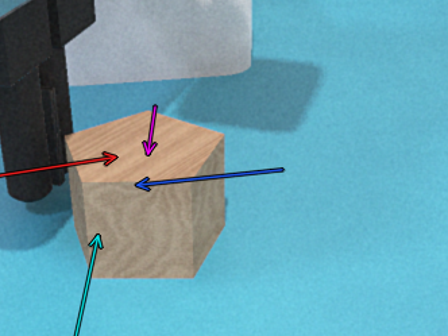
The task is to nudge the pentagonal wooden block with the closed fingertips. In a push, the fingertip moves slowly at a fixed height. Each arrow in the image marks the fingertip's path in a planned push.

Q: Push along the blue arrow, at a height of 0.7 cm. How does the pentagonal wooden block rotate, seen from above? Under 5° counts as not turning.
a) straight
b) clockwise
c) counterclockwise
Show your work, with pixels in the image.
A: The push goes from (282, 169) to (137, 185).
In the image, it goes mostly left.
The center of mass is at (144, 194). Projected to the push's height, it's at (146, 218).
The push's line passes above the center of mass.
Pushing left, above the center of mass, turns it counterclockwise.
Answer: c
